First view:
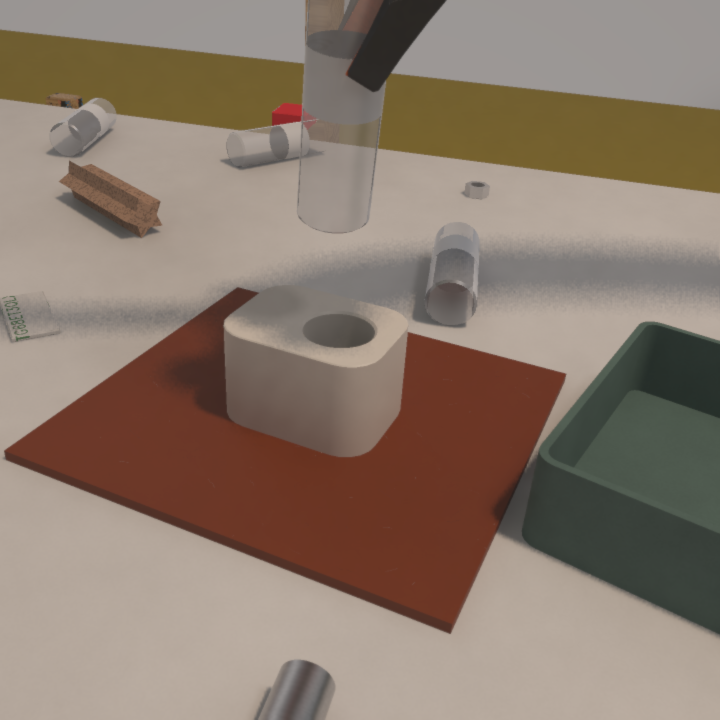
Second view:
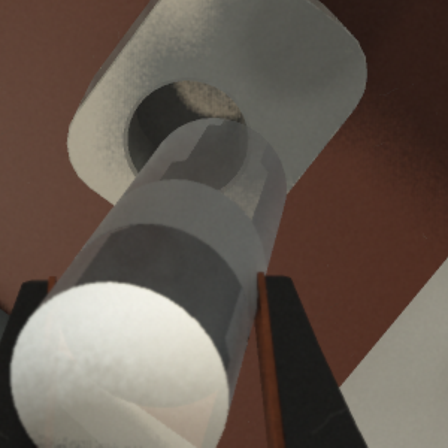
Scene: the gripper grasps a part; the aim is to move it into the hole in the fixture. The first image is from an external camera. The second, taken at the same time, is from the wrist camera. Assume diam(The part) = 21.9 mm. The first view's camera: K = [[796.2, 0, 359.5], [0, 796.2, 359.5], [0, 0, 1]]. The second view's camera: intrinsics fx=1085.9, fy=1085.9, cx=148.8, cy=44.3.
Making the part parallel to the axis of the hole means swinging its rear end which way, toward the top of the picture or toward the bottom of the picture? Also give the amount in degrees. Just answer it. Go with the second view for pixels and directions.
Up, 1°
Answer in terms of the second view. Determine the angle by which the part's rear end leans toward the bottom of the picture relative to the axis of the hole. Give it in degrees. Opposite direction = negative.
1
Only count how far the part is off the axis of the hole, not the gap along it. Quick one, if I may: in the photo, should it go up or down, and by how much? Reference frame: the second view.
Down, 2.4 mm
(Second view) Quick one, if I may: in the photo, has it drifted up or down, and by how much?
Up, 2.4 mm
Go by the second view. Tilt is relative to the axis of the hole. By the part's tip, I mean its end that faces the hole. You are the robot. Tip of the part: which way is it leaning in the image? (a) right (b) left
a
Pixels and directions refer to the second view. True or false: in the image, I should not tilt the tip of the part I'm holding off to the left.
False
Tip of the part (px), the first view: [332, 216]
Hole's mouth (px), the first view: [338, 328]
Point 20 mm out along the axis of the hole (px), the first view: [341, 271]
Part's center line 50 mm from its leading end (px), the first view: [347, 47]
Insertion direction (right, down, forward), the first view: [-0.05, 0.86, 0.51]
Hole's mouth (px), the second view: [187, 141]
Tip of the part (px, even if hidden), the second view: [217, 183]
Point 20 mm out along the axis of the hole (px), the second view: [186, 170]
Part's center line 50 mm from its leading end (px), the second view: [154, 313]
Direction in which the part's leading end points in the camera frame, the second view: [0.20, -0.17, 0.96]
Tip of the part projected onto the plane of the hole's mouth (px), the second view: [213, 129]
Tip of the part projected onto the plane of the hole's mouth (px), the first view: [328, 321]
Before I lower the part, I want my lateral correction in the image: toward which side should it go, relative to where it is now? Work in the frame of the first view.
The right.
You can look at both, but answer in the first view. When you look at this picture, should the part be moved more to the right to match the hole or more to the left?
right
